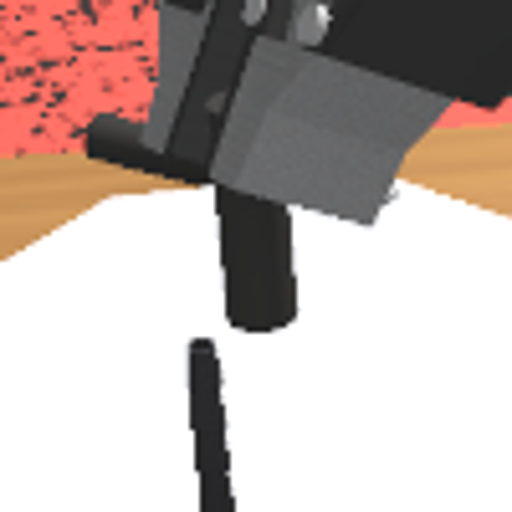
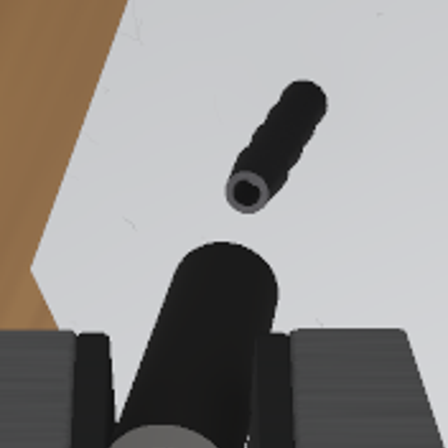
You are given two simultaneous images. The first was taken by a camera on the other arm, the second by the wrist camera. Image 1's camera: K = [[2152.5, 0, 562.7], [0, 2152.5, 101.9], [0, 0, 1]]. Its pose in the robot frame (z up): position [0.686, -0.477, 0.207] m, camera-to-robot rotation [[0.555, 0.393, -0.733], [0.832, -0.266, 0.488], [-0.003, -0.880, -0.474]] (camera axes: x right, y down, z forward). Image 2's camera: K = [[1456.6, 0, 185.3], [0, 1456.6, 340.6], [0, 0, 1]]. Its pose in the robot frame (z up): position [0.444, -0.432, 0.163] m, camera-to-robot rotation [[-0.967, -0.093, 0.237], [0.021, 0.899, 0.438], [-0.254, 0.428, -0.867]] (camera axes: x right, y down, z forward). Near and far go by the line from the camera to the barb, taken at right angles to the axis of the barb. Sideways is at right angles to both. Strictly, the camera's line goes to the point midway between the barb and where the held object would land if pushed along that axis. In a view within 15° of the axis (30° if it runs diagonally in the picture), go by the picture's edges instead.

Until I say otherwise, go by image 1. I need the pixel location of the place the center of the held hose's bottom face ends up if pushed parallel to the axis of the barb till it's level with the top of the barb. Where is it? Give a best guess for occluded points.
[263, 330]
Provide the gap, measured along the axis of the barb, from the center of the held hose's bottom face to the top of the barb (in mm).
2.0
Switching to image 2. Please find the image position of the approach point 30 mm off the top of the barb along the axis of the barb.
[149, 344]
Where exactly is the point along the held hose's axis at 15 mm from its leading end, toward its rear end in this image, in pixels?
[200, 374]
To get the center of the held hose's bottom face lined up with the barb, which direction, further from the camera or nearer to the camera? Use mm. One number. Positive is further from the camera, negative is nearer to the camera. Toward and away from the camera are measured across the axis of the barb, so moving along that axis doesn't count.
-7.9
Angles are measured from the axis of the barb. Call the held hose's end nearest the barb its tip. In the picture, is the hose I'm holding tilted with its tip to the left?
Yes
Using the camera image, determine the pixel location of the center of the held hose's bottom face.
[225, 289]
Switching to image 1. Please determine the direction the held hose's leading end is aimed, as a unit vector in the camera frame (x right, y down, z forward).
[0.03, 0.92, 0.38]
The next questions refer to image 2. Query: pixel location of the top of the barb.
[246, 192]
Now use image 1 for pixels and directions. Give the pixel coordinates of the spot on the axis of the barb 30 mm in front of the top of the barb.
[180, 141]
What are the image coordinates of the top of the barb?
[201, 345]
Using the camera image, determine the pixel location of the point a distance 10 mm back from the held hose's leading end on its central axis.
[256, 247]
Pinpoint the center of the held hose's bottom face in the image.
[262, 317]
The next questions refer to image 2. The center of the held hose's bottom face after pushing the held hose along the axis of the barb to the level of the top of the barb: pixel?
[230, 280]
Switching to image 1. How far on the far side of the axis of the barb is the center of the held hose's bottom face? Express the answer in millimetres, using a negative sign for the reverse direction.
1.9
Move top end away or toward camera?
toward
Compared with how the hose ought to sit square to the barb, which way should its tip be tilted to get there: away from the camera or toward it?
Away from the camera
